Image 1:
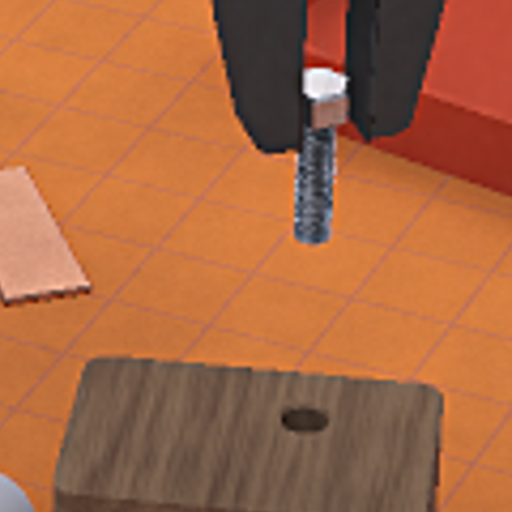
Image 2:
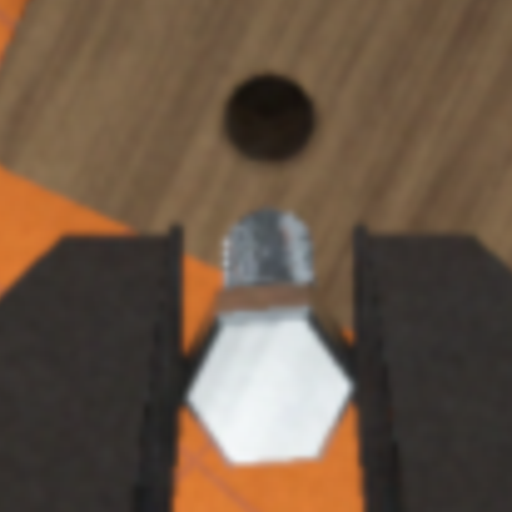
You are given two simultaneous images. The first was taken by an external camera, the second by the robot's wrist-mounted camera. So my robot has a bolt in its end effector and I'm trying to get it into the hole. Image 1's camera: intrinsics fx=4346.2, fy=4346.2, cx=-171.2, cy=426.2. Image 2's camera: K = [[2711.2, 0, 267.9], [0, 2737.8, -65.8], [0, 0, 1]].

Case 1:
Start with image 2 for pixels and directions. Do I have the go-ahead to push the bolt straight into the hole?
Yes. It's lined up and straight, so slide it straight in.
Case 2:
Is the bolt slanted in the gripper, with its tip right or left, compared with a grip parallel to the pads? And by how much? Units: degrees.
0 deg
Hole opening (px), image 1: (304, 418)
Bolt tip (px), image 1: (312, 235)
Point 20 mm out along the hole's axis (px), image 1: (308, 312)
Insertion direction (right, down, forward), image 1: [0.03, 0.82, 0.57]
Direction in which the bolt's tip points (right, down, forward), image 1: [0.03, 0.82, 0.57]
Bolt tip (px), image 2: (268, 249)
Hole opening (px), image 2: (269, 120)
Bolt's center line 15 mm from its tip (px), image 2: (268, 321)
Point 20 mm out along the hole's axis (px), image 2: (269, 190)
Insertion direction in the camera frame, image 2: [0.00, -0.18, 0.98]
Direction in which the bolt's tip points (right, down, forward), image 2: [0.00, -0.18, 0.98]
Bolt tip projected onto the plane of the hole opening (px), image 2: (268, 120)
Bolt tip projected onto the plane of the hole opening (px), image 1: (304, 417)
